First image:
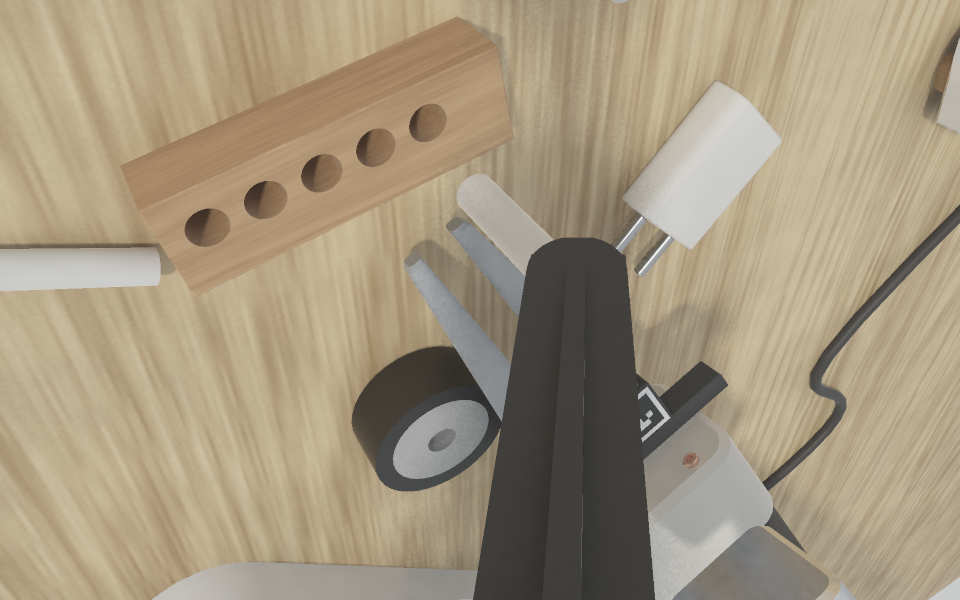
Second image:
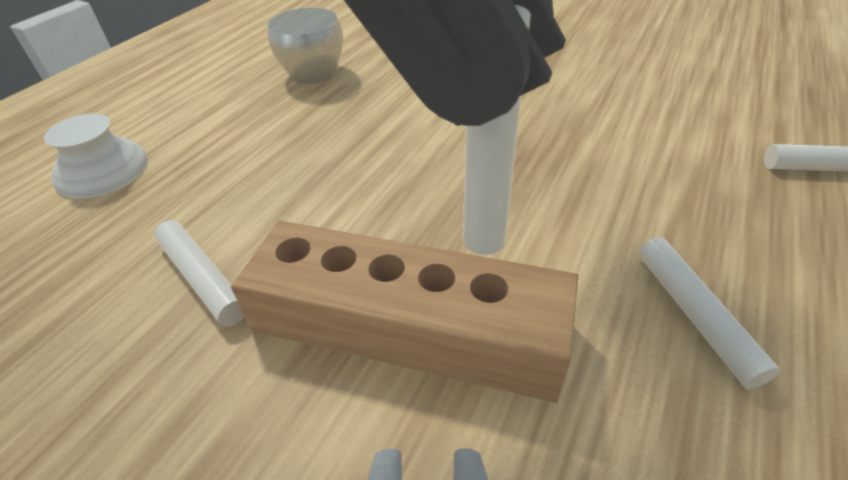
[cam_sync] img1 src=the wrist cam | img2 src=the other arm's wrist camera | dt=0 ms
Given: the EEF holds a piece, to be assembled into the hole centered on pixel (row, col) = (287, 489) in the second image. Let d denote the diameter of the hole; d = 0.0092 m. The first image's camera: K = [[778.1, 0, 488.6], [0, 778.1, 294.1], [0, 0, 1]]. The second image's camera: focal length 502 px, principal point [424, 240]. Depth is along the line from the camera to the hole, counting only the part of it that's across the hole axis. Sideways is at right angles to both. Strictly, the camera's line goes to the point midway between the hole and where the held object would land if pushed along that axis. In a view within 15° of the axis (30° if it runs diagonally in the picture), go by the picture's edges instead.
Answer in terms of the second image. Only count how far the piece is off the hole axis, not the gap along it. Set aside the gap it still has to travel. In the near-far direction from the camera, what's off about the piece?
It's too near the camera.

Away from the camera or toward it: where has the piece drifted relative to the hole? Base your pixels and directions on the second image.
Toward it

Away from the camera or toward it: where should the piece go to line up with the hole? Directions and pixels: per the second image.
Away from it

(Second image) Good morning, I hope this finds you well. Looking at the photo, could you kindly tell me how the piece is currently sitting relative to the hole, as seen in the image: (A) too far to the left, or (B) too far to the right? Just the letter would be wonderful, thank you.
A

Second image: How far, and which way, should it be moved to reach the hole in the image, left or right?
1.9 mm right

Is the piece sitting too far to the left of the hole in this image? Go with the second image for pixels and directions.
Yes
